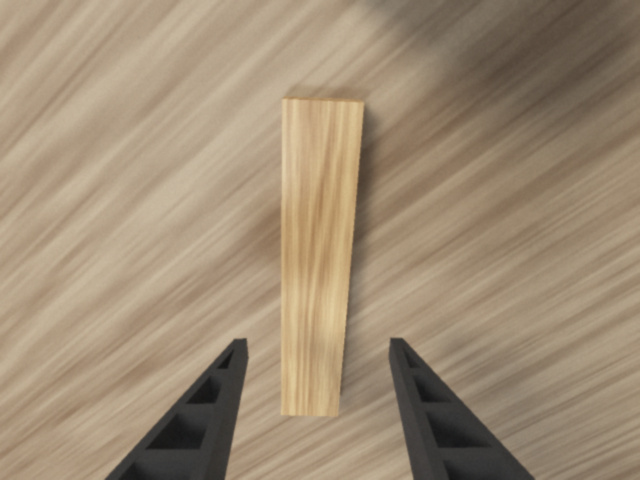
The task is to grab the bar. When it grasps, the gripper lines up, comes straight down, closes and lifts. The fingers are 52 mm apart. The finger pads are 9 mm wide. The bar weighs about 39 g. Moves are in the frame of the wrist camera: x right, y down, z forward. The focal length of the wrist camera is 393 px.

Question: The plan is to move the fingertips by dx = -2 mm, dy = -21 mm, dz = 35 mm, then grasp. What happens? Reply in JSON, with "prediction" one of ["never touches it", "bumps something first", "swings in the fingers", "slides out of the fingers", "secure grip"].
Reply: {"prediction": "secure grip"}

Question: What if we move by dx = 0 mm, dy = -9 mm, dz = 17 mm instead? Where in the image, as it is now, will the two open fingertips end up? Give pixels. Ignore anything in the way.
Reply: [255, 315] and [382, 314]

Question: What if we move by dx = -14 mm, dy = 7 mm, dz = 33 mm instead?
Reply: [229, 343] and [344, 343]
